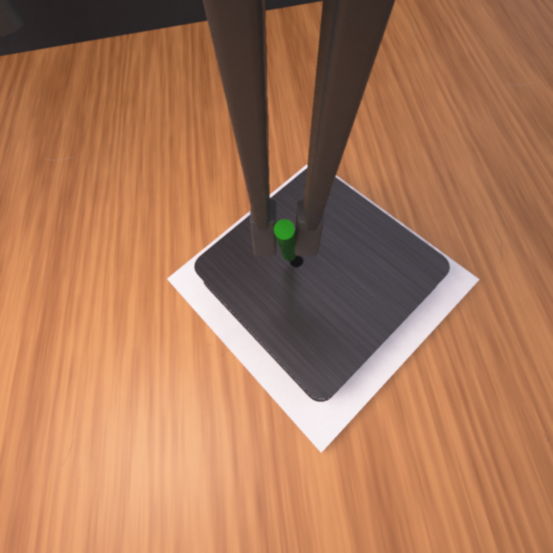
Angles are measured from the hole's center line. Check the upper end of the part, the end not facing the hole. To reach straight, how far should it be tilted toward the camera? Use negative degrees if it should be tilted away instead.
-21°
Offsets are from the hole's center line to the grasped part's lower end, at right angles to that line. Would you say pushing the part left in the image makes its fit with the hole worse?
Yes
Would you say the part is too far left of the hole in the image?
Yes
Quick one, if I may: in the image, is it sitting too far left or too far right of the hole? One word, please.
left
